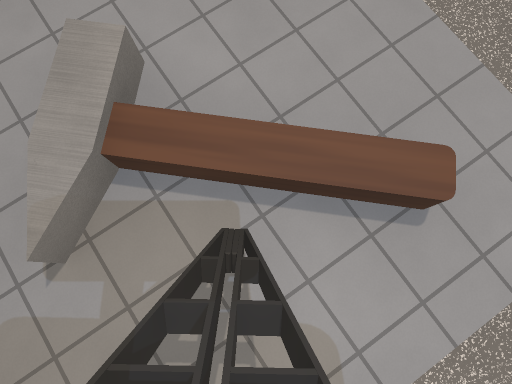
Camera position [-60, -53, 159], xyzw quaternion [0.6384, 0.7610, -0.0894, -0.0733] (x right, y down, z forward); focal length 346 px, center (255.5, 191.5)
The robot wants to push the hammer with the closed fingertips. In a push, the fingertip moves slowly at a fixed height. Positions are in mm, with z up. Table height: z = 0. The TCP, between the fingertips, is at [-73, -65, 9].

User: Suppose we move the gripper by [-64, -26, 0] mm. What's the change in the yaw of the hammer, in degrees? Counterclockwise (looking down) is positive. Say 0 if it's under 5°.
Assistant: 37

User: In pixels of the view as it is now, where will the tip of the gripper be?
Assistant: [207, 95]

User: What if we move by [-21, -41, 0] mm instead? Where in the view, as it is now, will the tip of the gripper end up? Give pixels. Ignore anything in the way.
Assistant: [153, 176]
